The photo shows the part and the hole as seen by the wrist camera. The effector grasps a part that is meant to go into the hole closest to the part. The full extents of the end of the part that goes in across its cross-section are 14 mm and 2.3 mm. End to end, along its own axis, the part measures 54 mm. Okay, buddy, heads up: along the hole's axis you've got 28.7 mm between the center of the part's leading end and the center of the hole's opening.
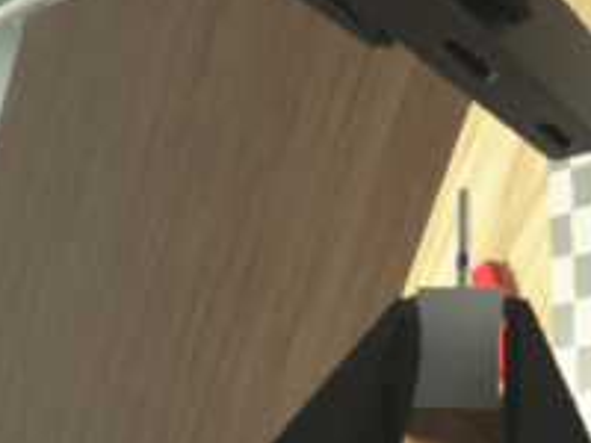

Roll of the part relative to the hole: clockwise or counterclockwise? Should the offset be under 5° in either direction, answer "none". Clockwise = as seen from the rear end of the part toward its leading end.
Clockwise

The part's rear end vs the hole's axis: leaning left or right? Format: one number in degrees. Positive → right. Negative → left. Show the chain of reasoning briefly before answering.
Leading end at (465, 198)
30 mm back along its center line: (462, 352)
If it were straight, that would be at (464, 351)
The difference has a component of 2.5 px left
At about 5.39 px/mm, that's 2.5 / 5.39 = 0.5 mm
Its rear end leans asin(0.5 / 30) = 1° that way, so its leading end points right
=> -1
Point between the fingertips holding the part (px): (463, 325)
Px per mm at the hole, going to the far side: 2.6
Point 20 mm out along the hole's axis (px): (467, 155)
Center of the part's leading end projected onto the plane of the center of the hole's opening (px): (466, 63)
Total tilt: 4°
